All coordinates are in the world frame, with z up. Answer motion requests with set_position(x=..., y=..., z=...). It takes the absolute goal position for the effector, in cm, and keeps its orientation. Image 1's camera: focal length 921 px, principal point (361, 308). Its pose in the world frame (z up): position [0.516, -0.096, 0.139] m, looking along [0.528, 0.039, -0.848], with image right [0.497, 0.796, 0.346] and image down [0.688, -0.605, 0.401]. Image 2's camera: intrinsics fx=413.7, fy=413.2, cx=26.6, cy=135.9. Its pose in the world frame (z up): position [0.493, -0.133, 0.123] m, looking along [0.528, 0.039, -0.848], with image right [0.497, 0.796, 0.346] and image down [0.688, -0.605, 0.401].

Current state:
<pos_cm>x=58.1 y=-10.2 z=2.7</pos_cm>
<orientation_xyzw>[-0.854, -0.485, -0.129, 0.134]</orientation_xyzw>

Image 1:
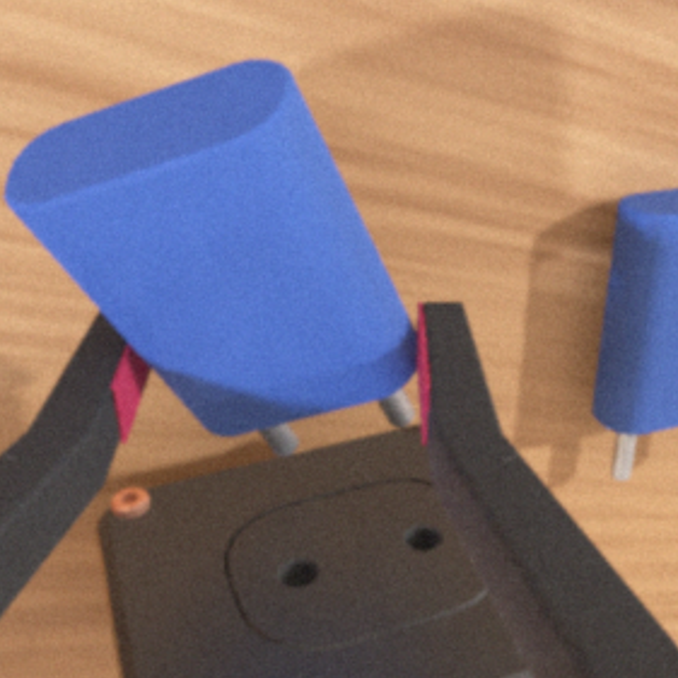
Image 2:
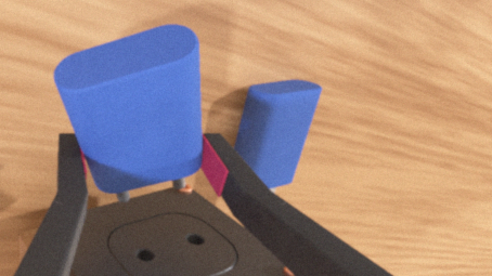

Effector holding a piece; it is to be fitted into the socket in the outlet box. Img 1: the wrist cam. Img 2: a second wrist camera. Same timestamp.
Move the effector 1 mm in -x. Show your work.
Now at x=58.1 y=-10.2 z=2.7
Move by x=-0.1 y=0.0 z=0.0
x: 58.1 - 0.1 = 58.0
y: -10.2 + 0.0 = -10.2
z: 2.7 + 0.0 = 2.7
Final answer: set_position(x=58.0, y=-10.2, z=2.7)

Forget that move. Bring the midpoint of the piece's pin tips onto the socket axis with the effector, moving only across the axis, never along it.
set_position(x=57.9, y=-10.5, z=4.4)
